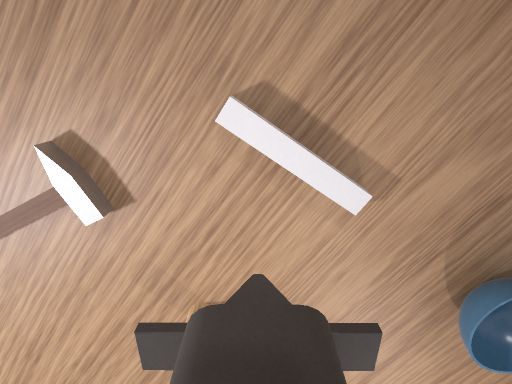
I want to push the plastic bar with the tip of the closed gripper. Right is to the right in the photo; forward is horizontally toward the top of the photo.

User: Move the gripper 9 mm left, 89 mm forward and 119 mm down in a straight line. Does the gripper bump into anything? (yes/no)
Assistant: yes
